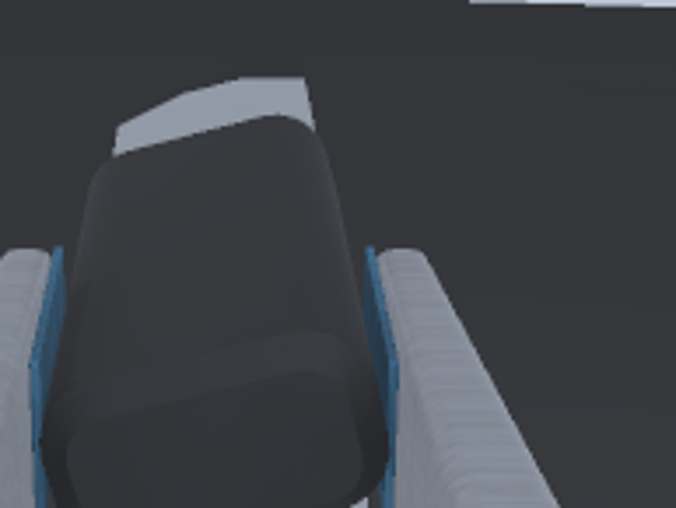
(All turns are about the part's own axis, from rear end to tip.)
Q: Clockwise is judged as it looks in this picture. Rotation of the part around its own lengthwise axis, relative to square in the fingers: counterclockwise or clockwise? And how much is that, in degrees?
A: 15 degrees counterclockwise
